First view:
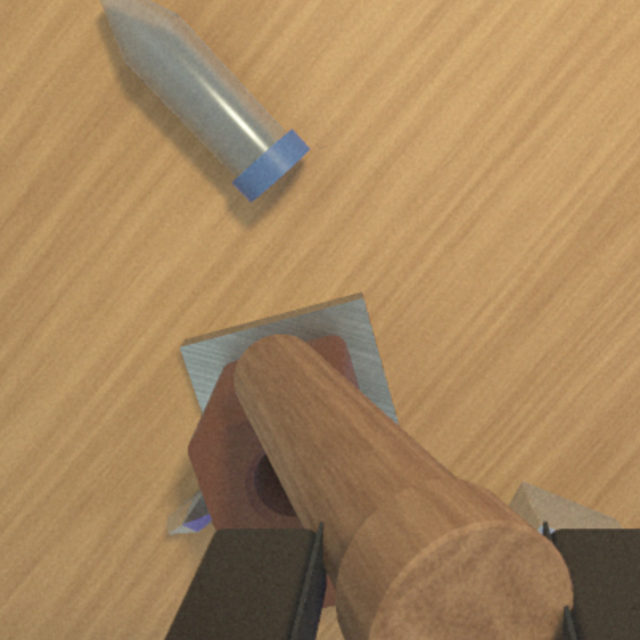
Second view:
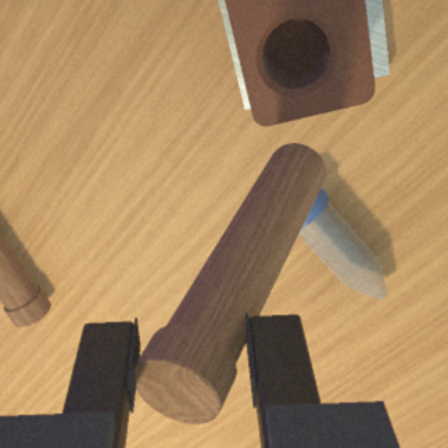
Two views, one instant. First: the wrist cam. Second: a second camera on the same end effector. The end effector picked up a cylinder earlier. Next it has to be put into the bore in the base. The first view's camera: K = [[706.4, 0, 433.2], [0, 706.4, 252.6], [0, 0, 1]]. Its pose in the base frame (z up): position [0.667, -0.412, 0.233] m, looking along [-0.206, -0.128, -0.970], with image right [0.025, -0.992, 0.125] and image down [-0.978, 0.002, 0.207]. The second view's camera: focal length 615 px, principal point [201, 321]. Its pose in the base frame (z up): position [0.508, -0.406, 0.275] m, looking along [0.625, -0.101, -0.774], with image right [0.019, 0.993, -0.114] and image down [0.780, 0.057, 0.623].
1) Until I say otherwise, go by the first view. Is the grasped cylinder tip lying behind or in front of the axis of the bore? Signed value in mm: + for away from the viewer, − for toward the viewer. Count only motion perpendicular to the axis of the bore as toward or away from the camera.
-33.6
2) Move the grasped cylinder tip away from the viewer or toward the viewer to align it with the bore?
away
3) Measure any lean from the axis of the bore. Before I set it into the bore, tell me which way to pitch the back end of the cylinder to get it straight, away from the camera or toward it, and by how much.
Away from the camera by 9°
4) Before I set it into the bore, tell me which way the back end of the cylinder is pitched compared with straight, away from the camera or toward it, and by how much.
Toward the camera by 9°
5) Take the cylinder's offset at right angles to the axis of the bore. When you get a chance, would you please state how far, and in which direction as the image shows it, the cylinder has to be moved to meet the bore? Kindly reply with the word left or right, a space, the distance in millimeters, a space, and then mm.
right 8.7 mm
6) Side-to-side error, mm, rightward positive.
-8.7 mm
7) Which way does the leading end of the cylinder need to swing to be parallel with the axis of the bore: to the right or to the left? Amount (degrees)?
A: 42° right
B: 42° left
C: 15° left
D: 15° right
D
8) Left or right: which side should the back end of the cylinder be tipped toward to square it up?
Left
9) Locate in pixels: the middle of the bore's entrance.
[296, 483]
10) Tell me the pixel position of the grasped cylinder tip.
[278, 376]
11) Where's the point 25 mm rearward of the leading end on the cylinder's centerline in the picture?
[301, 406]
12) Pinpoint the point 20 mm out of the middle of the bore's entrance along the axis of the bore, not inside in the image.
[290, 527]
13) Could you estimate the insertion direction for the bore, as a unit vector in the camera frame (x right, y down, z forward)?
[-0.13, -0.21, 0.97]
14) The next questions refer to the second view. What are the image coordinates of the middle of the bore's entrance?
[295, 56]
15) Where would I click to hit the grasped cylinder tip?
[297, 170]
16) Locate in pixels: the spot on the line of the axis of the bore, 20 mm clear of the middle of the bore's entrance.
[296, 75]
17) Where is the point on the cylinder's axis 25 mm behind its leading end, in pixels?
[275, 209]
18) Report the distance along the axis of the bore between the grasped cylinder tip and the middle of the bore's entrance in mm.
11.5 mm
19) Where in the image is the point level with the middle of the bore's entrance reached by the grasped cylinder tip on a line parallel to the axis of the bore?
[296, 156]
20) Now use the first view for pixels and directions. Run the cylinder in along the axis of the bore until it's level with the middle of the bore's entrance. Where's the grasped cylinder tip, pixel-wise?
[282, 359]
